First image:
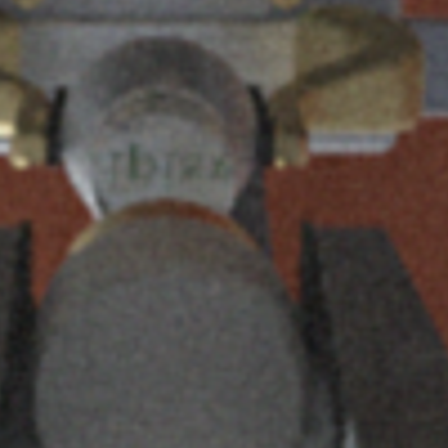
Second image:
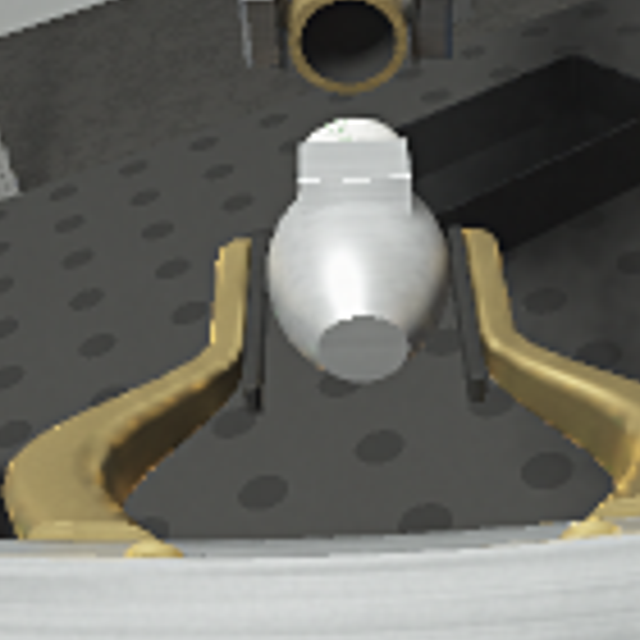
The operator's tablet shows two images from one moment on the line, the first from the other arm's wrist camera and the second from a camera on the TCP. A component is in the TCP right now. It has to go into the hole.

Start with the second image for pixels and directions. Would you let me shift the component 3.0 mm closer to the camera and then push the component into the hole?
Yes. It's already straight, so go ahead.
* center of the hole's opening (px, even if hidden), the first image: (164,302)
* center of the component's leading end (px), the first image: (161,184)
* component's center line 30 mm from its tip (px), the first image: (159,119)
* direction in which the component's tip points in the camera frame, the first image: [0.00, 0.30, -0.95]
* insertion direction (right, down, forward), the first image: [0.00, 0.30, -0.95]
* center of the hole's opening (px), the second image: (348,42)
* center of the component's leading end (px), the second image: (353,162)
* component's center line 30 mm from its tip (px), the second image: (361,315)
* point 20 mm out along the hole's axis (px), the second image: (351,110)
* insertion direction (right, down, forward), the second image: [-0.03, -0.54, 0.84]
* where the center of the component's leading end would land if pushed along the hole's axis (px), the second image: (349,59)
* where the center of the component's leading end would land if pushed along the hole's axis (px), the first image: (164,267)
